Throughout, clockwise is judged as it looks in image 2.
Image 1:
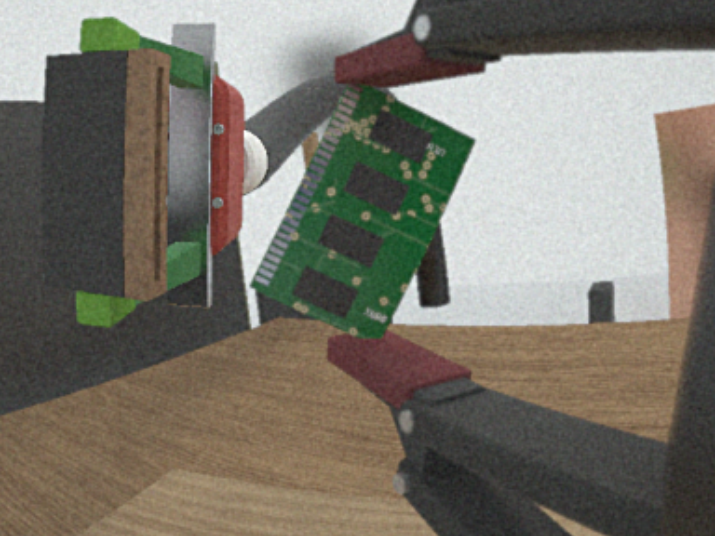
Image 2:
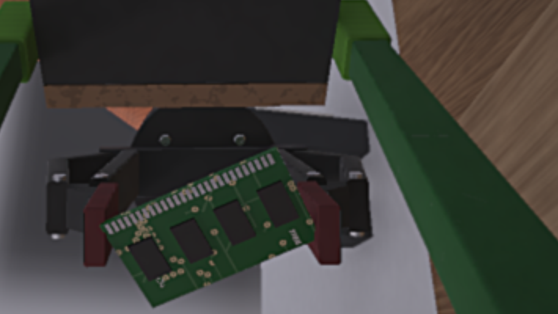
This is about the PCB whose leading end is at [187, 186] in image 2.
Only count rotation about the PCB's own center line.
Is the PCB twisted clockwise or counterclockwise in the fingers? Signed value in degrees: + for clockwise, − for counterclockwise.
-4
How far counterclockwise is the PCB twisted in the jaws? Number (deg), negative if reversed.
4
